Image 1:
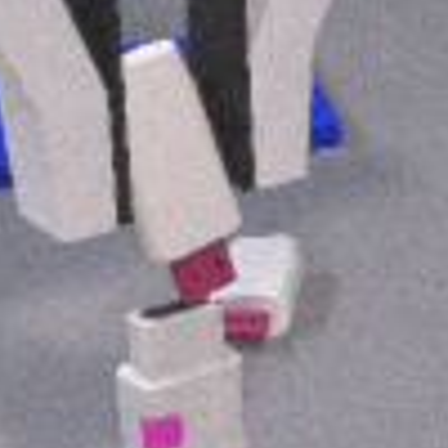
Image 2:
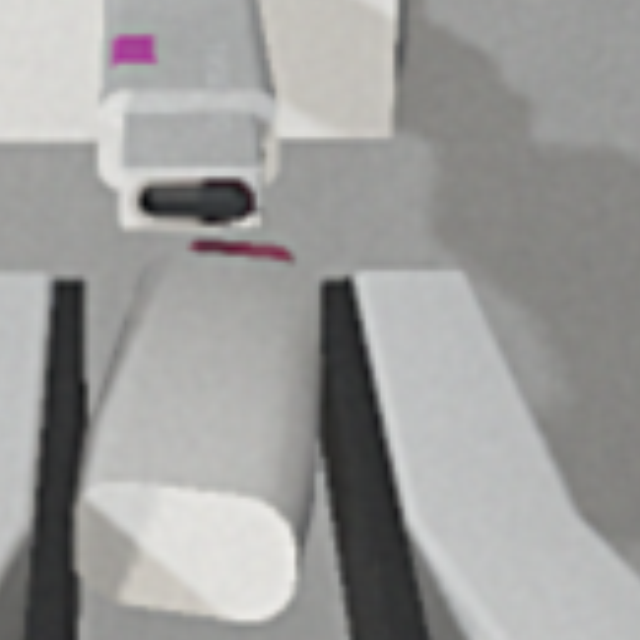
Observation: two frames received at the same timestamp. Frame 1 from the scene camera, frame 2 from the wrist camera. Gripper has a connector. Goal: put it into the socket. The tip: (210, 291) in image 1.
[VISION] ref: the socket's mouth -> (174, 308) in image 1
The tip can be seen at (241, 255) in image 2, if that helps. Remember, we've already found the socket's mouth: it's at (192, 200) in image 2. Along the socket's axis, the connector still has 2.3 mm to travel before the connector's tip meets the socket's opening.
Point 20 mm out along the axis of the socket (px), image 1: (162, 163)
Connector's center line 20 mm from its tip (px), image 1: (160, 149)
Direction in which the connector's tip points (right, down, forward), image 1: [0.28, 0.91, 0.31]
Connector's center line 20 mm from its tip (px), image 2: (209, 412)
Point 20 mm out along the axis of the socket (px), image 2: (204, 398)
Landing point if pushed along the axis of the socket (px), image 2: (239, 236)
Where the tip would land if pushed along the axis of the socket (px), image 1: (211, 308)
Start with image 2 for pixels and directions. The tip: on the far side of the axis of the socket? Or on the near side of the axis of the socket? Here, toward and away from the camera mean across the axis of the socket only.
Far side
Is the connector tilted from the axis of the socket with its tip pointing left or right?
Right
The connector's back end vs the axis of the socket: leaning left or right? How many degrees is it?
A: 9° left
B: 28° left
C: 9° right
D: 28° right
A
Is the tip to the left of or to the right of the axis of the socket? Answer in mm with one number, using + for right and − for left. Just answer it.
3
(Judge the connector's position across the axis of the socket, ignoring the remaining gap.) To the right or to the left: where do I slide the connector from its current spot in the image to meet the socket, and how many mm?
To the left, 3 mm
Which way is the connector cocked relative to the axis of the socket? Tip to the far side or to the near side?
Far side
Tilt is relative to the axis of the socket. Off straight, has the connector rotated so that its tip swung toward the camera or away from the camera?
Away from the camera
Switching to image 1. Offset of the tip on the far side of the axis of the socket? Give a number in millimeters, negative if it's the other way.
-1
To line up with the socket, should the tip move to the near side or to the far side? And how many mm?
Far side, 1 mm
